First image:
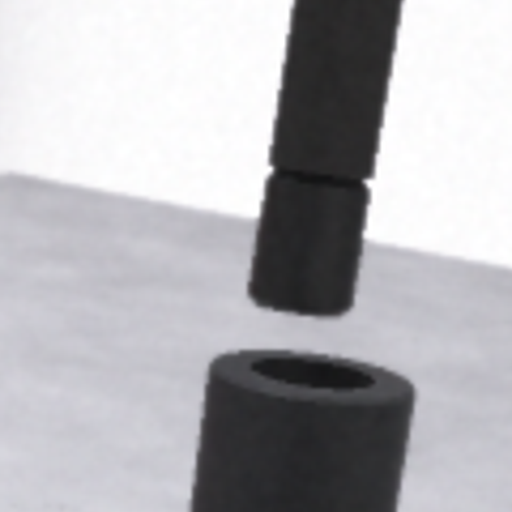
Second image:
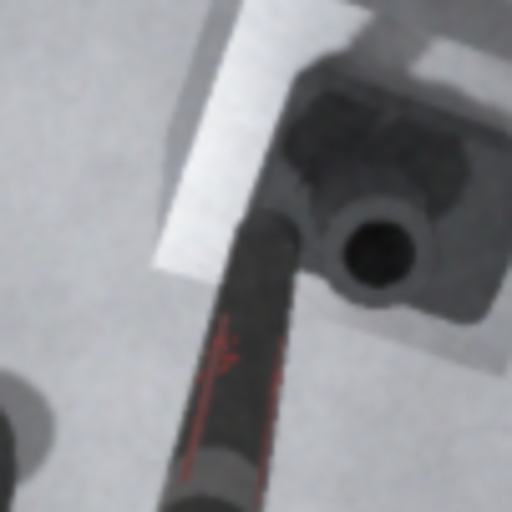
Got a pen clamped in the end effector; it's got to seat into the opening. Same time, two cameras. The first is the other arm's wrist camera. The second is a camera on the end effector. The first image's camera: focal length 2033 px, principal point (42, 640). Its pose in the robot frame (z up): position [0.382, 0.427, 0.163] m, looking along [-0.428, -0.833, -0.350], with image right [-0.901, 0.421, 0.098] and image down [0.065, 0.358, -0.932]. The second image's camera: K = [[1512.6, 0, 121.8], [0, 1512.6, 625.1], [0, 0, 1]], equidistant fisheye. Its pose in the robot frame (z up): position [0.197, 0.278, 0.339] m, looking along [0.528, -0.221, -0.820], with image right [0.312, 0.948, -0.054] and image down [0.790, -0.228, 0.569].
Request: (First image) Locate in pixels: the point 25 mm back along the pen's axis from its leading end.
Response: (341, 42)

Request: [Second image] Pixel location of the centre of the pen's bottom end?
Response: (267, 239)

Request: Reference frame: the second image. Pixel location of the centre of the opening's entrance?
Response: (379, 254)

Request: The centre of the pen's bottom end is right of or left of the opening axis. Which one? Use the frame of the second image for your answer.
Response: left

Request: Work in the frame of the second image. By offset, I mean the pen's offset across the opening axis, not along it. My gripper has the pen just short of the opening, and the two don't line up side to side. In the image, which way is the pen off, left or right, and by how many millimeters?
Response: Left, 16.0 mm

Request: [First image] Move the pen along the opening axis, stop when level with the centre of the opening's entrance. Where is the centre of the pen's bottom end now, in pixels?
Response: (294, 333)

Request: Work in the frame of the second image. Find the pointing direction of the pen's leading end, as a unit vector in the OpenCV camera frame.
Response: [0.15, -0.53, 0.84]

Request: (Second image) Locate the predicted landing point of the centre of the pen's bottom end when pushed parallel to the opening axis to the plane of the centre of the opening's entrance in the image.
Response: (266, 234)

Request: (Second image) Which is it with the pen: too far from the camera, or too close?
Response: Too close to the camera, 6.3 mm.

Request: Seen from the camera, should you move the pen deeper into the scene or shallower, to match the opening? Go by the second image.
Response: Deeper

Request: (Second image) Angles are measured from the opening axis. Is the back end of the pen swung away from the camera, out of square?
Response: No

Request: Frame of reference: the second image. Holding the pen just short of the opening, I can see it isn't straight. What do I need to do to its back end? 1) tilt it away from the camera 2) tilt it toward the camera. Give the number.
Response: 1

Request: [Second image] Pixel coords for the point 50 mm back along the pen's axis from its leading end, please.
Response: (241, 365)

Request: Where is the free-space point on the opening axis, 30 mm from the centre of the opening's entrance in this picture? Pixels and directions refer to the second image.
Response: (401, 333)

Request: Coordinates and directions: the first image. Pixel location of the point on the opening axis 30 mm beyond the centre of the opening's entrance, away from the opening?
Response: (364, 22)

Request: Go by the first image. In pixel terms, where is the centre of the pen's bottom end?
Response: (298, 311)

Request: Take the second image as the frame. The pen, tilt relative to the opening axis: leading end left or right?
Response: right

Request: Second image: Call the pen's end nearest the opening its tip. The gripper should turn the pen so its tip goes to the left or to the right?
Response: So the tip goes to the left.

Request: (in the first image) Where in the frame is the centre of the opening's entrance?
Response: (312, 373)
